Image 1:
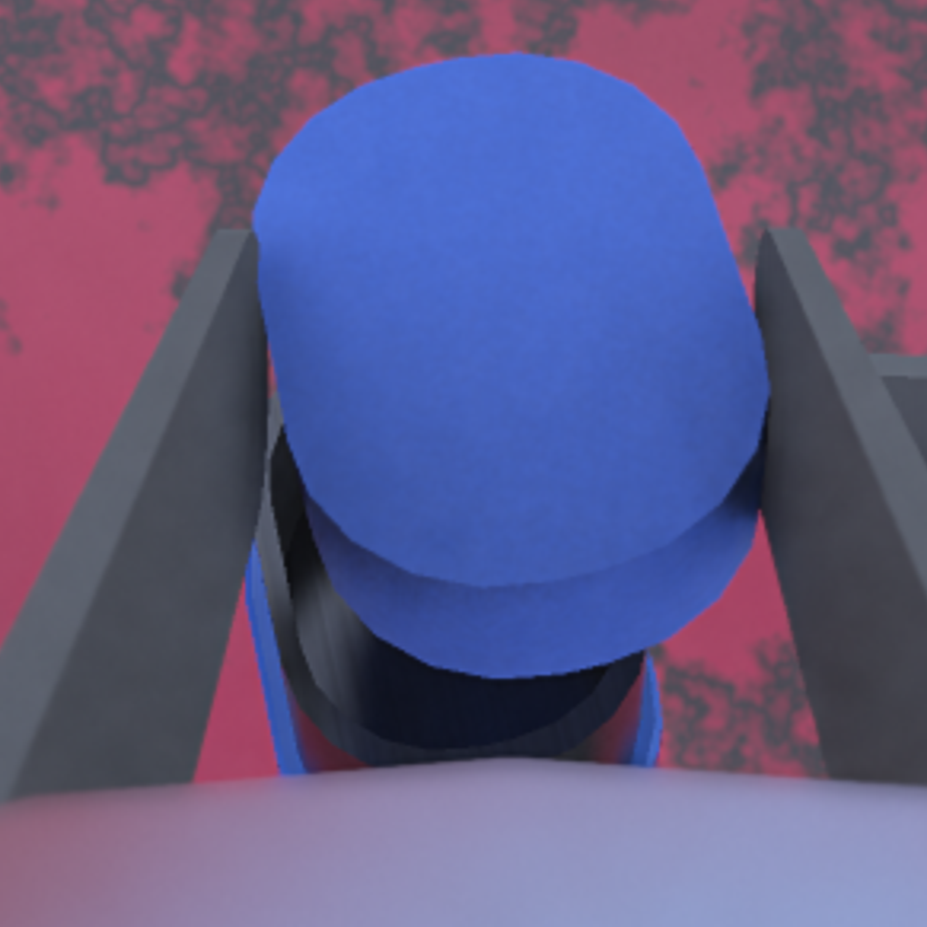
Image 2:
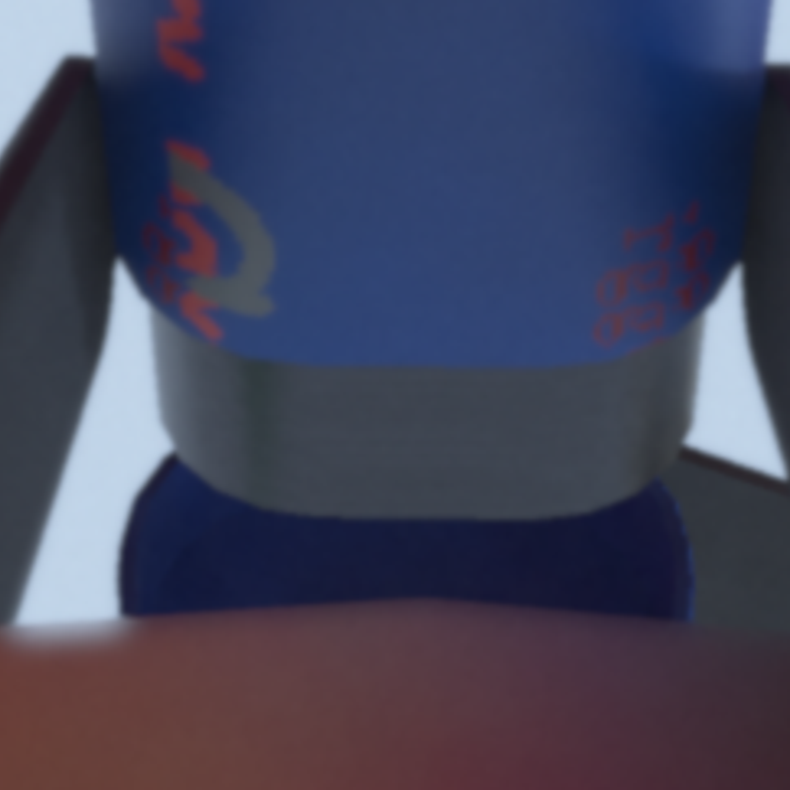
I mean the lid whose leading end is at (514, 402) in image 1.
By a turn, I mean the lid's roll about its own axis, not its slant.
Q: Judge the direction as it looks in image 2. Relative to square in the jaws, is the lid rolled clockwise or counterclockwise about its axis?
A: Clockwise
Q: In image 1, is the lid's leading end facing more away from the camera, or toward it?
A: Away
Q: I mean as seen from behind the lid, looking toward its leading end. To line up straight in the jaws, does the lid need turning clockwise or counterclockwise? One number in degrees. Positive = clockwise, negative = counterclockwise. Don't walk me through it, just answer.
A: +12
